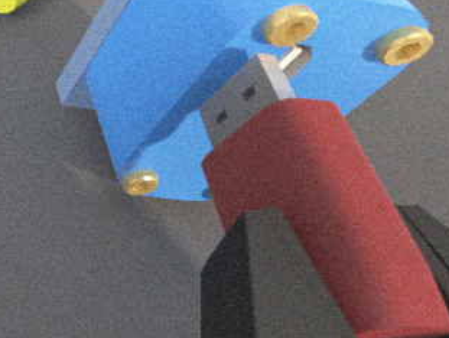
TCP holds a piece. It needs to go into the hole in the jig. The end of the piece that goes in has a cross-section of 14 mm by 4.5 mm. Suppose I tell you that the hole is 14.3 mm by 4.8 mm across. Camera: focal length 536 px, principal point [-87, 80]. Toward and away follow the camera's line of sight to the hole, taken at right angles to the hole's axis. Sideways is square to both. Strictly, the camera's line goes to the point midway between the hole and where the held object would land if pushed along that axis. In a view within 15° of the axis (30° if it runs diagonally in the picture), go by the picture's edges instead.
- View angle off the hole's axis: 56°

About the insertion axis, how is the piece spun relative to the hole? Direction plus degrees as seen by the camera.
CCW 3°
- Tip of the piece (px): [238, 83]
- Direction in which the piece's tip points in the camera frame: [0.00, -0.80, 0.60]
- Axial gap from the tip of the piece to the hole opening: 2 mm

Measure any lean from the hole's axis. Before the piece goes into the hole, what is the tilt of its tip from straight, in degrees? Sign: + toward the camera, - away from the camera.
+4°

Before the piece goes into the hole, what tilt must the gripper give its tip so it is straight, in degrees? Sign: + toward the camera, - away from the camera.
-4°
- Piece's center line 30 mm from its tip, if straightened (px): [355, 282]

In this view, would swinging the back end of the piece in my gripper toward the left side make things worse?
Yes

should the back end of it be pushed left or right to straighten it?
right
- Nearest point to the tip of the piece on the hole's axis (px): [280, 88]
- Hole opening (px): [274, 79]

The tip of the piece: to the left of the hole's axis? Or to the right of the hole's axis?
Left

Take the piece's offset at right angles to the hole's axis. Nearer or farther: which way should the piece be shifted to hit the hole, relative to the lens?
Farther

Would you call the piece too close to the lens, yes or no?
Yes
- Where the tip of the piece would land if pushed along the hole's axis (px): [232, 73]
